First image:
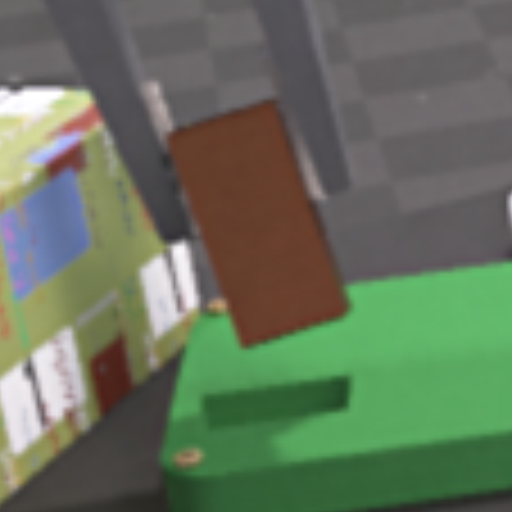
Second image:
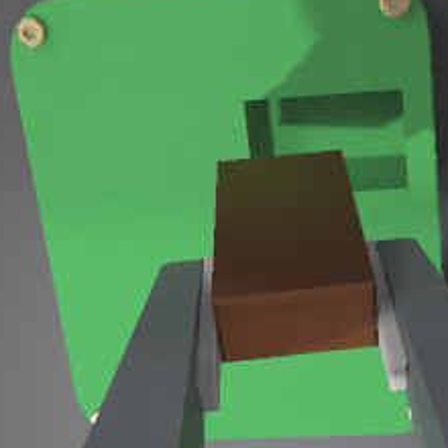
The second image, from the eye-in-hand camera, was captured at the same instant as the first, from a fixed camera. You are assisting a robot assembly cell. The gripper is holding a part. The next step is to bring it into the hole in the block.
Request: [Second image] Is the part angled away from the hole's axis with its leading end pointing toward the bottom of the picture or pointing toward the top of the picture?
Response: up
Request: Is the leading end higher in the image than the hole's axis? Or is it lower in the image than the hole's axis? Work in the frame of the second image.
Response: lower
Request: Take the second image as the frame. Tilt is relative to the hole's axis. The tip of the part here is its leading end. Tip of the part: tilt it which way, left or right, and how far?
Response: 11° to the right
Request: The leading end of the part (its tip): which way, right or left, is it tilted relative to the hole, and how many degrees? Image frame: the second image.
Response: Left, 11°
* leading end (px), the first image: [298, 330]
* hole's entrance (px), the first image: [274, 402]
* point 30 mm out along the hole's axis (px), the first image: [244, 249]
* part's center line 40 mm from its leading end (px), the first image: [224, 122]
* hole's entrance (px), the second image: [326, 144]
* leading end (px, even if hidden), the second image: [282, 180]
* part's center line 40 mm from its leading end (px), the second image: [297, 319]
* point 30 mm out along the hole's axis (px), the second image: [302, 181]
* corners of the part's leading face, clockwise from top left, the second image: [222, 162], [337, 151], [340, 198], [228, 209]
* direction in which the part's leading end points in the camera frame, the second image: [-0.11, -0.52, 0.85]
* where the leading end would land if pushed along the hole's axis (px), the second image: [293, 166]
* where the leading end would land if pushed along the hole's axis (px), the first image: [309, 390]
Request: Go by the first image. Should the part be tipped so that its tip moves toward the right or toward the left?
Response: Its tip should move toward the left.
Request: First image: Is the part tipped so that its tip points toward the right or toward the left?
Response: Its tip points toward the right.
